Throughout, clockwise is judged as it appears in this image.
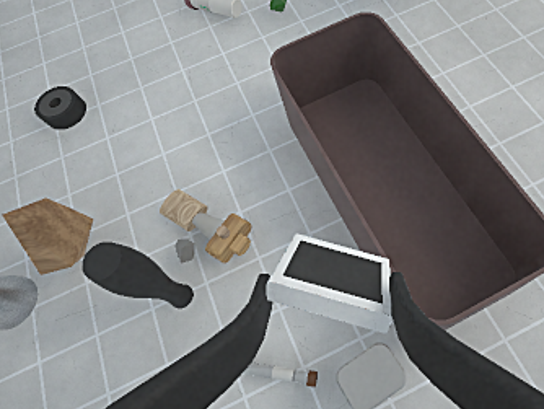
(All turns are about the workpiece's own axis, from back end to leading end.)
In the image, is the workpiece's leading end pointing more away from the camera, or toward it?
Away
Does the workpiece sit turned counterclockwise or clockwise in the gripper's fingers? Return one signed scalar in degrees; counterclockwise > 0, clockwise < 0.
-15
